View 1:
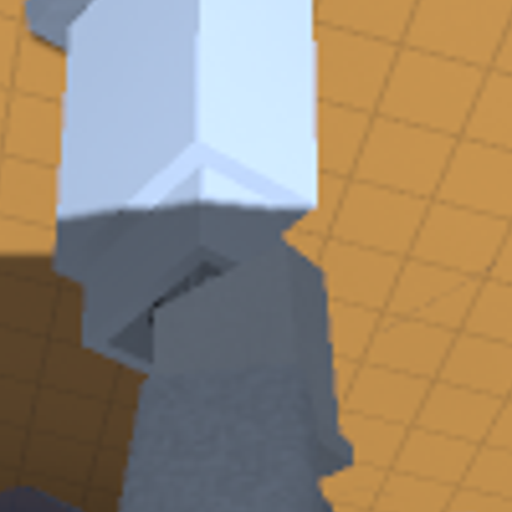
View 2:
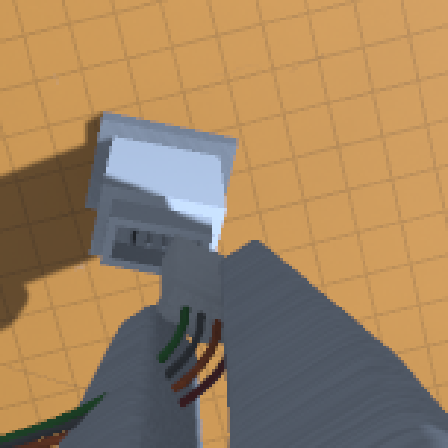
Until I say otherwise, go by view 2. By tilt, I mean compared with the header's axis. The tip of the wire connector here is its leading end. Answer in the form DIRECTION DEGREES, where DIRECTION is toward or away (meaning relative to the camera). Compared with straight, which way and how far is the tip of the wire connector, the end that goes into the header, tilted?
toward 4
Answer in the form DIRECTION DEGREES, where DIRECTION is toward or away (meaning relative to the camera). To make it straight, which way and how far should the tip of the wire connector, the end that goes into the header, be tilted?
away 4
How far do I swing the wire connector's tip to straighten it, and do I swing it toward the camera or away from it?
4°, away from the camera
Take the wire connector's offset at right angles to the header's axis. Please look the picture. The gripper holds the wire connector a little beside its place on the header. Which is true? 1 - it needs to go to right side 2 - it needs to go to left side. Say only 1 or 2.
2
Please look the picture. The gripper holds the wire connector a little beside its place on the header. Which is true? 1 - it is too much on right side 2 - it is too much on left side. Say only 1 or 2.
1
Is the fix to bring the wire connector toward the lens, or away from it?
Toward the lens, 1.3 mm.
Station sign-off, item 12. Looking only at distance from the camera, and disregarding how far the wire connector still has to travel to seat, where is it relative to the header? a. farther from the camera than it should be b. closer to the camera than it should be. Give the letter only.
a
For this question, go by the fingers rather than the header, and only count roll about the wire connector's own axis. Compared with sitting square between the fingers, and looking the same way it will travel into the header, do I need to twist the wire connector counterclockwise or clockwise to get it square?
clockwise
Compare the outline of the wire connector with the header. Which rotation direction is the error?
Clockwise
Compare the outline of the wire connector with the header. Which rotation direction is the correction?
Counterclockwise
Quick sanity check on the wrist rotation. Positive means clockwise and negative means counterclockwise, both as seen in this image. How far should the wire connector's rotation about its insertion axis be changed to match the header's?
-14°
